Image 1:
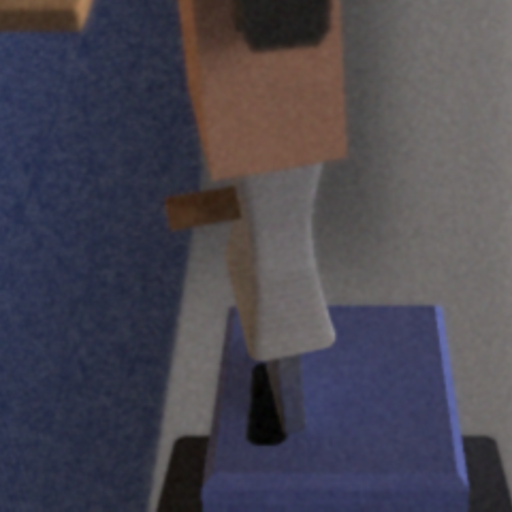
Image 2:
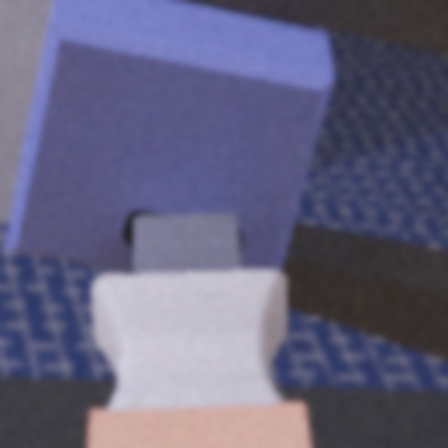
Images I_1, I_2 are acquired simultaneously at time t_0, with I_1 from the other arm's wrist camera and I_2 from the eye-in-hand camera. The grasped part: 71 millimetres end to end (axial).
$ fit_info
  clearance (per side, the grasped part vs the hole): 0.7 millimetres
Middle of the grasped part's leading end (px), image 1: (285, 398)
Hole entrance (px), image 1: (269, 402)
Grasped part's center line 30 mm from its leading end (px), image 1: (265, 155)
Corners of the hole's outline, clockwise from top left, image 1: (254, 364), (289, 364), (284, 443), (246, 443)
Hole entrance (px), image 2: (183, 237)
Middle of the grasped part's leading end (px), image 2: (185, 224)
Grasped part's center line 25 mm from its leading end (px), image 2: (194, 391)
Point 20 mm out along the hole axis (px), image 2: (182, 358)
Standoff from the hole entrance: 0.4 mm
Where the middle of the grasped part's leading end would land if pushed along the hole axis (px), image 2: (185, 222)
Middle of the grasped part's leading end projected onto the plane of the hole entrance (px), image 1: (285, 401)

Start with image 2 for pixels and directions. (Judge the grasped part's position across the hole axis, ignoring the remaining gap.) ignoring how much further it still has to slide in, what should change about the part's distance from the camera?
make it farther

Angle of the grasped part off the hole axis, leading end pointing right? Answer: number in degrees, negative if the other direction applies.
-2

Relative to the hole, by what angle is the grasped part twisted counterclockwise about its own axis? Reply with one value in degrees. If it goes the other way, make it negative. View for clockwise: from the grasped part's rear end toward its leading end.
14

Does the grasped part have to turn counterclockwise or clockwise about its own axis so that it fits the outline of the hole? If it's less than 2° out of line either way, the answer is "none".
Clockwise

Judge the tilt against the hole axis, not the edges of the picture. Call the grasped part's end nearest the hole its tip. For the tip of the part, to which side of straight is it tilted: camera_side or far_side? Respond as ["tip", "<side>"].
["tip", "camera_side"]

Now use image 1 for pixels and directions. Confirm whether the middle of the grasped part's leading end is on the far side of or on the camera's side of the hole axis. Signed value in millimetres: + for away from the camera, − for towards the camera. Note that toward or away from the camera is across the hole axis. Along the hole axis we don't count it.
0.0
